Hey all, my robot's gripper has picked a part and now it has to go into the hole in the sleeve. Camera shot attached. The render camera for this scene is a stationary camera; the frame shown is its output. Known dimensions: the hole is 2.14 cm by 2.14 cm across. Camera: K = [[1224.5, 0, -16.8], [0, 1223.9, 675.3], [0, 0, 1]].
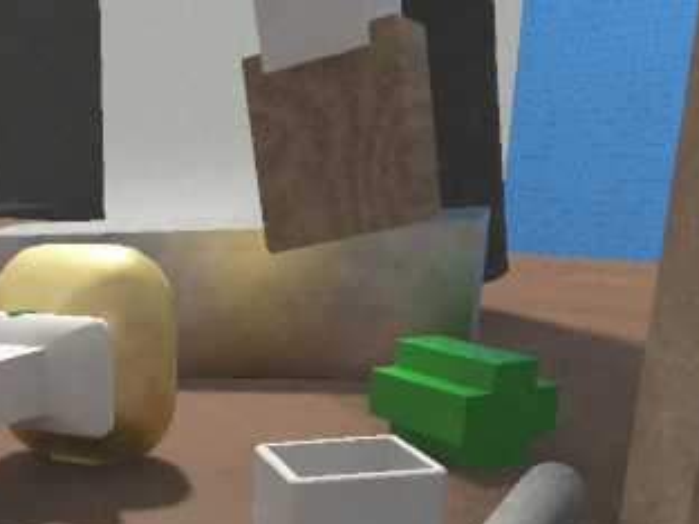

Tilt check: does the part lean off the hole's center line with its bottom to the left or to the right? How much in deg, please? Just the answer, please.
right, 10°

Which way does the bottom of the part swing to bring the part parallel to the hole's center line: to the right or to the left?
left

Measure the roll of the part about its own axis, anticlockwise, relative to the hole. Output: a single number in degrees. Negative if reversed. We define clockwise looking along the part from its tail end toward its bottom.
-30

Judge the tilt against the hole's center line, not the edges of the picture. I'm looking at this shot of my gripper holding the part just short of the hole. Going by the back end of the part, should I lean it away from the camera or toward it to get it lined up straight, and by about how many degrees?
Toward the camera, 5°

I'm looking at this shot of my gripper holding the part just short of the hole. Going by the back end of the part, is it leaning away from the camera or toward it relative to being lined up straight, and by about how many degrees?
Away from the camera, 5°

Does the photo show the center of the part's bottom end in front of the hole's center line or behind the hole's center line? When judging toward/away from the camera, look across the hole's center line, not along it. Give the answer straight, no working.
in front

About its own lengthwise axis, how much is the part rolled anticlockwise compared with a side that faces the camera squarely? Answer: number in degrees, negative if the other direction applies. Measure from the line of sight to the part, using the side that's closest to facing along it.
-13
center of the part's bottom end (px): (356,235)
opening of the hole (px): (346,456)
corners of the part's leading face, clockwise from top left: (271,253), (307,244), (438,217), (412,224)
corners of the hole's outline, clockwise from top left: (265,446), (388,437), (435,468), (299,478)
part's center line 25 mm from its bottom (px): (335,54)
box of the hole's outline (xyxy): [265, 437, 435, 478]
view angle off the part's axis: 89°
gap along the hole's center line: 0.0348 m
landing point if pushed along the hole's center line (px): (343,463)
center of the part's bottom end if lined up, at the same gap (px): (359,232)
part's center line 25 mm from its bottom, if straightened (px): (366,48)
